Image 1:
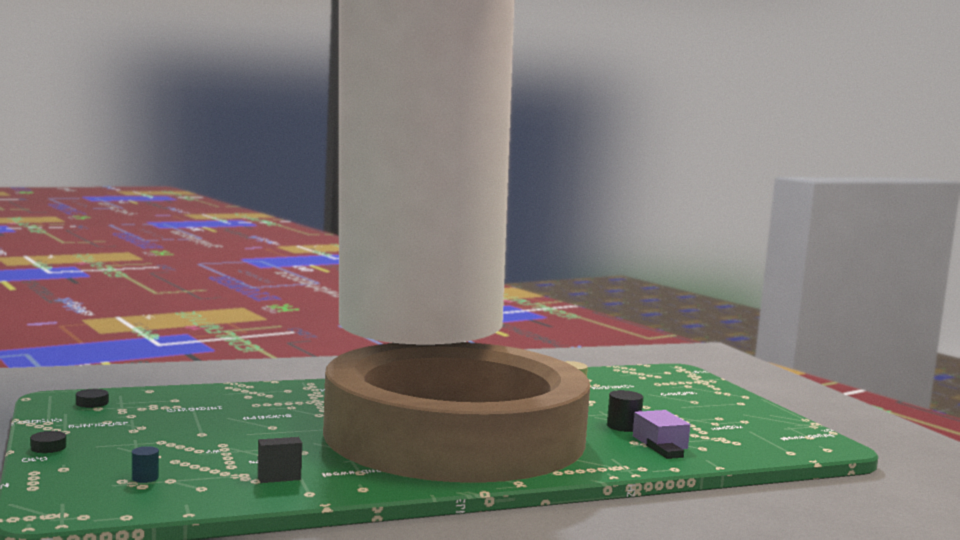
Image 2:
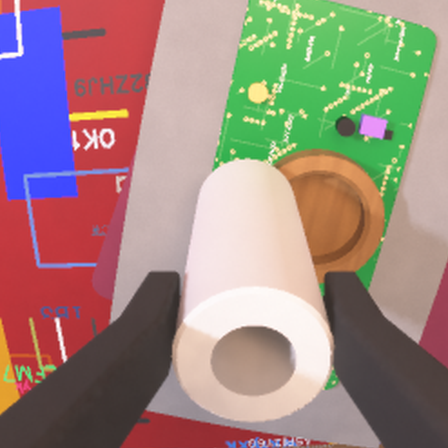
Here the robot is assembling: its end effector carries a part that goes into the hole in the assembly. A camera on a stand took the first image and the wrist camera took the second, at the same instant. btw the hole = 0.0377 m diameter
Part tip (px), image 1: (421, 321)
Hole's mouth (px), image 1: (458, 371)
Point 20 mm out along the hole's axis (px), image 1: (463, 274)
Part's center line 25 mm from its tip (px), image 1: (423, 213)
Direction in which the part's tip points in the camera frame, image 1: [-0.03, 0.98, 0.22]
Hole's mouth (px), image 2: (318, 222)
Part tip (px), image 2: (246, 206)
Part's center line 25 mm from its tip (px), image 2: (247, 230)
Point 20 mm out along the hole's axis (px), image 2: (324, 239)
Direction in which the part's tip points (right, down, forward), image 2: [-0.02, -0.34, 0.94]
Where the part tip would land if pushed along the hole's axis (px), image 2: (246, 203)
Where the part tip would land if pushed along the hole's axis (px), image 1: (420, 337)

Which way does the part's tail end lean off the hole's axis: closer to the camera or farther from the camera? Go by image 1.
Closer

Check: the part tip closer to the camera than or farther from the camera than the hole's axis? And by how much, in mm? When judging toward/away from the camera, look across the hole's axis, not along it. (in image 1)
28 mm farther

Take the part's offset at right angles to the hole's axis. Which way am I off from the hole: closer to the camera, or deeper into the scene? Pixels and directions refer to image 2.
Closer to the camera.

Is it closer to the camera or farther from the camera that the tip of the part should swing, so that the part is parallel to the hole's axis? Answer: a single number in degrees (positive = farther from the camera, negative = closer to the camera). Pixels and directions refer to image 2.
3

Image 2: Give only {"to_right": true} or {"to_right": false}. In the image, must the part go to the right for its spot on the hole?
{"to_right": true}
